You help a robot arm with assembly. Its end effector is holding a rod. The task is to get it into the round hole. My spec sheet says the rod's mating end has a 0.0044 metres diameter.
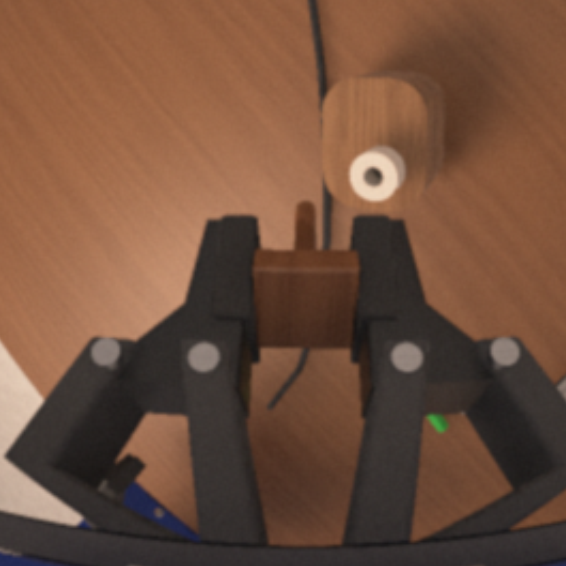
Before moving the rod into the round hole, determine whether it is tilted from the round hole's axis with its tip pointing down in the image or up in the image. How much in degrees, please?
7 deg up
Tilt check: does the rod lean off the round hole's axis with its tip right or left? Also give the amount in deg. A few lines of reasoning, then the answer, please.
Tip at (305, 209)
30 mm back along its center line: (305, 287)
If it were straight, that would be at (234, 261)
The difference has a component of 64.0 px right
At about 5.29 px/mm, that's 64.0 / 5.29 = 12.1 mm
Its tail end leans asin(12.1 / 30) = 24° that way, so its tip points left
So: 24 deg left
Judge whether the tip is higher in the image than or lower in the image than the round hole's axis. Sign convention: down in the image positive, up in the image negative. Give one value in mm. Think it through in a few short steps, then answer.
Tip at (305, 209), round hole at (373, 177)
Gap along the axis ≈ 45.2 mm
Pushed straight in, it lands at (368, 163)
Its miss has a component of 12.6 px up in the image
Scale that way ≈ 3.31 px/mm
Offset = 12.6 / 3.31 = 3.8 mm
So: -3.8
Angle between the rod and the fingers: 25 deg
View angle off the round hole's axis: 22 deg
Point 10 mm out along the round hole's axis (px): (362, 185)
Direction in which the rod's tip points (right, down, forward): [0.00, -0.39, 0.92]
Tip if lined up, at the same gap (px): (312, 227)
